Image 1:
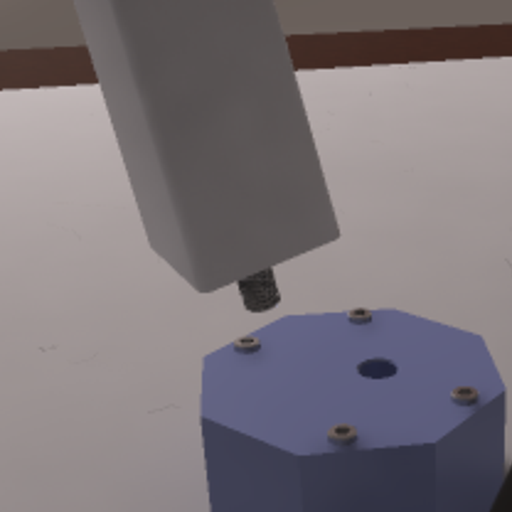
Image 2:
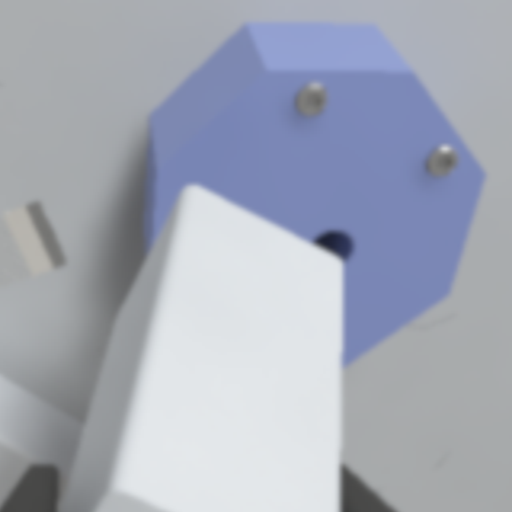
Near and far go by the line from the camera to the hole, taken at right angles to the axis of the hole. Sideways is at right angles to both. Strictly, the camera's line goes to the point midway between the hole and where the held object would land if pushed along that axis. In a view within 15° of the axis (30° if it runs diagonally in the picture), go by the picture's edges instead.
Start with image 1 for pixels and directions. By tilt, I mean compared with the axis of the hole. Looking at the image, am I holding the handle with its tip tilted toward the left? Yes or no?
No

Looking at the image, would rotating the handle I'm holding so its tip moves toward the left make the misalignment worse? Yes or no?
No

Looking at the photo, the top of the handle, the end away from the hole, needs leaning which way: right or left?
right

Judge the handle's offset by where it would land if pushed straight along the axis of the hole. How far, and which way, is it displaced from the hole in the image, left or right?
24.7 mm left

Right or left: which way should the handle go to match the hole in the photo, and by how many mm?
Right, 24.7 mm

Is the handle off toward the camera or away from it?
toward

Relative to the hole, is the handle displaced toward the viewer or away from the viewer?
Toward the viewer

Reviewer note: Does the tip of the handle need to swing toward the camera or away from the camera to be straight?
The tip needs to swing 5° toward the camera.

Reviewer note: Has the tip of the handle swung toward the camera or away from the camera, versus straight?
The tip has swung 5° away from the camera.

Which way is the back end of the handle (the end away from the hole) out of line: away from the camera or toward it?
Toward it
